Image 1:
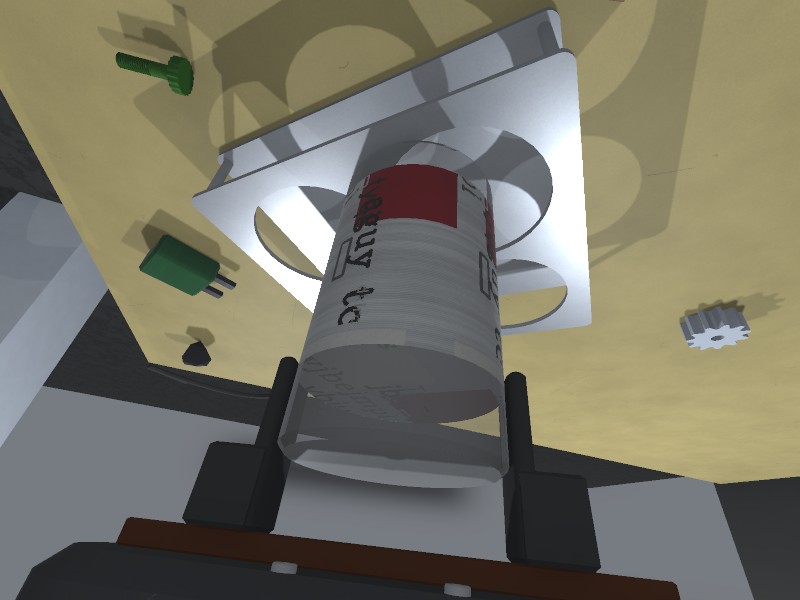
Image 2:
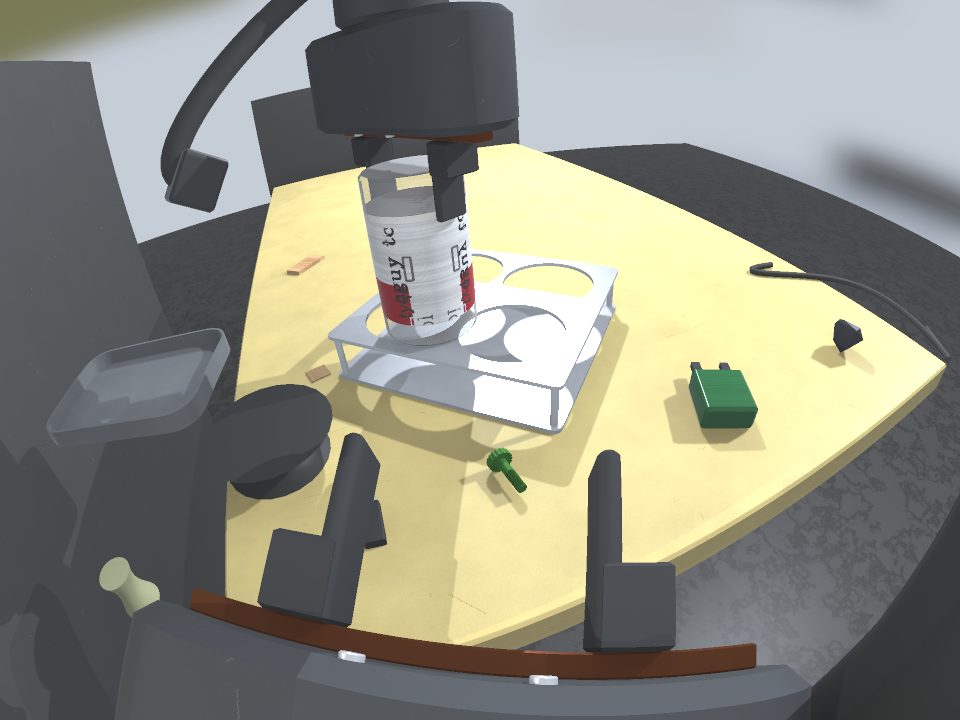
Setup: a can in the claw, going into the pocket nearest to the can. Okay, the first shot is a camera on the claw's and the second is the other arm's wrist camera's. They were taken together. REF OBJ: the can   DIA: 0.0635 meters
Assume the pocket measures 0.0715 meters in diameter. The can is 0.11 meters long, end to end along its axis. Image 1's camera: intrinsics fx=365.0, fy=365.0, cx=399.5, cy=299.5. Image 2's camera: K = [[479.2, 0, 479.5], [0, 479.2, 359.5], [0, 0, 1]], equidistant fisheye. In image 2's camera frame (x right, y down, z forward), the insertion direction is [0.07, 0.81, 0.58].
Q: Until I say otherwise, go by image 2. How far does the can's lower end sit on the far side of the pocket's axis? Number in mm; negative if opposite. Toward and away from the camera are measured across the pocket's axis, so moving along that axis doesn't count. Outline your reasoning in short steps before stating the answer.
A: Image 2: leading end at (431, 321), pocket at (413, 313)
Image 1: leading end at (419, 203), pocket at (466, 203)
Let g be the gap along the axis, d the offset away from image 2's camera, and s the offset to the right in image 2
s ≈ 11.8 mm
In image 2 it looks -8.1 mm out along the axis: 0.88 g + 0.48 d - 0.01 s = -8.1
In image 1 it looks -20.8 mm across the axis (right is positive): 0.78 d - 0.63 s = -20.8
Solving: g = 0.3 mm, d = -17.1 mm
So: -17.1
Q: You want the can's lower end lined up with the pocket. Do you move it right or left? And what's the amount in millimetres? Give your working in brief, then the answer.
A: Leading end at (431, 321), pocket at (413, 313)
Gap along the axis ≈ 0.3 mm
Pushed straight in, it lands at (431, 322)
Its miss has a component of 16.6 px right
Scale that way ≈ 1.41 px/mm
Offset = 16.6 / 1.41 = 11.8 mm
So: left, 11.8 mm
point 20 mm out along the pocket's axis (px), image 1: (466, 236)
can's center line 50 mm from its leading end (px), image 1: (409, 293)
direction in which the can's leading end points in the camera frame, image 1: [0.10, -0.82, 0.57]
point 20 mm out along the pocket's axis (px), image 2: (409, 288)
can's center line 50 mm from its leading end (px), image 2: (422, 255)
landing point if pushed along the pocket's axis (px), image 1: (419, 203)
